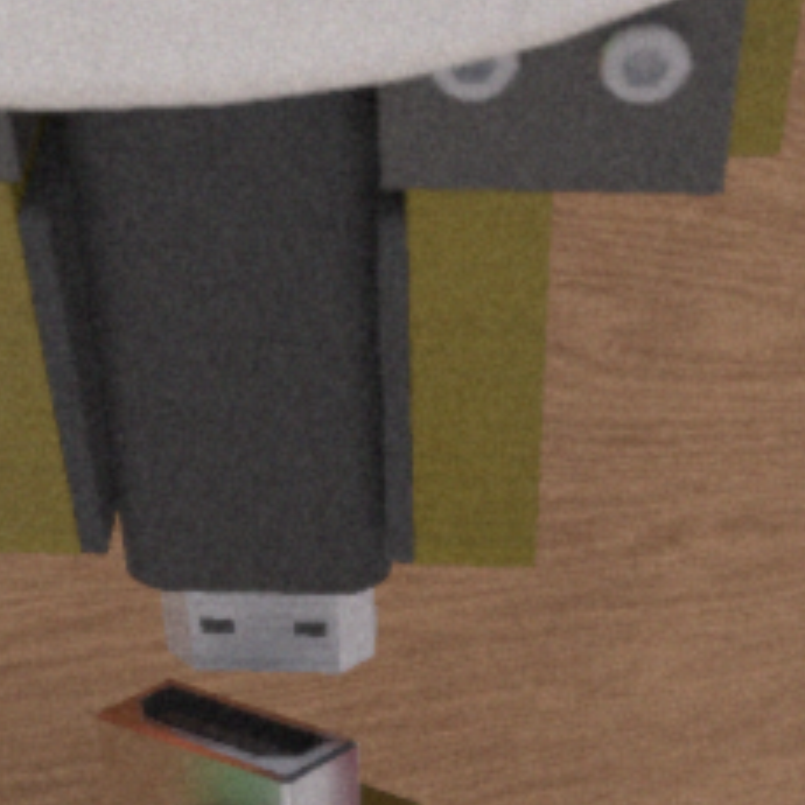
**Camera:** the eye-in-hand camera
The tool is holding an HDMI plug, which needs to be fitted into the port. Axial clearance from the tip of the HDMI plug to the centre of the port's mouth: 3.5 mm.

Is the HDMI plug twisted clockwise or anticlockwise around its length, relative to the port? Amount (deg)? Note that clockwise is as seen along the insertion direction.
34° anticlockwise
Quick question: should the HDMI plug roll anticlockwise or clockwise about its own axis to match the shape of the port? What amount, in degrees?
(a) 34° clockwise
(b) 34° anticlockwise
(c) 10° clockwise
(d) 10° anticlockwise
a
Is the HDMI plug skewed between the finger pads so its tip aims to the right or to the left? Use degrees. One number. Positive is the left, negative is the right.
0
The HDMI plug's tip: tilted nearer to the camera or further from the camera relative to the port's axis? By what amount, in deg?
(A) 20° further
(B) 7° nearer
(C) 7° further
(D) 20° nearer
A
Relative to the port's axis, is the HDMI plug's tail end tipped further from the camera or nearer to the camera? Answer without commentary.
Nearer
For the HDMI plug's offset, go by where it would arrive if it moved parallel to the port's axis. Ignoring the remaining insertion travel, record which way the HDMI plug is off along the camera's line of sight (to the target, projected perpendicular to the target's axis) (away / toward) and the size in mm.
Away, 4.0 mm
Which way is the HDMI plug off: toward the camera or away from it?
Away from the camera, 4.0 mm.
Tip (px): [271, 651]
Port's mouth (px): [225, 724]
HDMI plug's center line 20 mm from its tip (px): [251, 414]
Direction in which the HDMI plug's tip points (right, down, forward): [0.02, 0.76, 0.65]
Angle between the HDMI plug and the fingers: 6°
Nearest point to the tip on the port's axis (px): [223, 676]
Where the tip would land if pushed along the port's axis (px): [272, 698]
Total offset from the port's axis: 5.1 mm
